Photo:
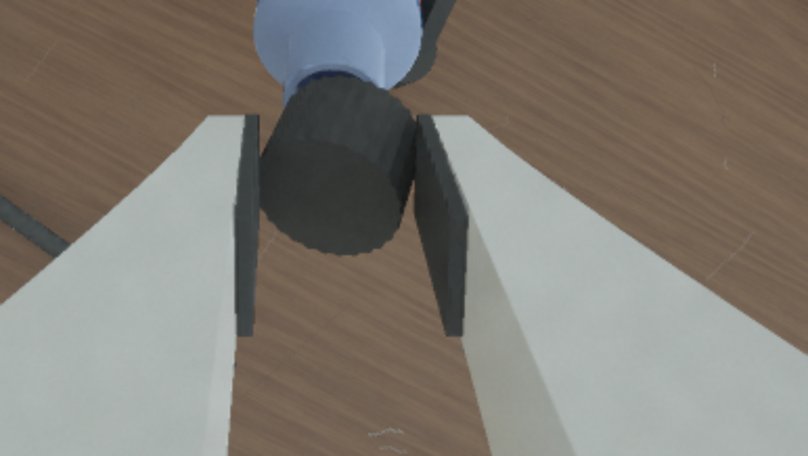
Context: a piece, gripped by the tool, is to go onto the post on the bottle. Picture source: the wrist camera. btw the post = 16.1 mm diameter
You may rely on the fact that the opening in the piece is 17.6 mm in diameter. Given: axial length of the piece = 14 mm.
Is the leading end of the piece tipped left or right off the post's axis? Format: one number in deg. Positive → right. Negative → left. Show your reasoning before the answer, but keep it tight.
Leading end at [351, 134]
10 mm back along its center line: [333, 178]
If it were straight, that would be at [350, 179]
The difference has a component of 16.5 px left
At about 7.04 px/mm, that's 16.5 / 7.04 = 2.3 mm
Its rear end leans asin(2.3 / 10) = 13° that way, so its leading end points right
Answer: 13

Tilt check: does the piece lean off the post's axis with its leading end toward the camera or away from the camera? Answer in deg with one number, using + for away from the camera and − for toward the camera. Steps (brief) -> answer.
Leading end at [351, 134]
10 mm back along its center line: [333, 178]
If it were straight, that would be at [350, 179]
The difference has a component of 1.3 px away from the camera
At about 5.31 px/mm, that's 1.3 / 5.31 = 0.2 mm
Its rear end leans asin(0.2 / 10) = 1° that way, so its leading end points toward the camera
Answer: -1
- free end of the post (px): [332, 103]
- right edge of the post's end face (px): [384, 106]
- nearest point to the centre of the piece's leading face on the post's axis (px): [331, 133]
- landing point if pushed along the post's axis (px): [352, 104]
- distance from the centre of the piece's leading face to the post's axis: 3.1 mm
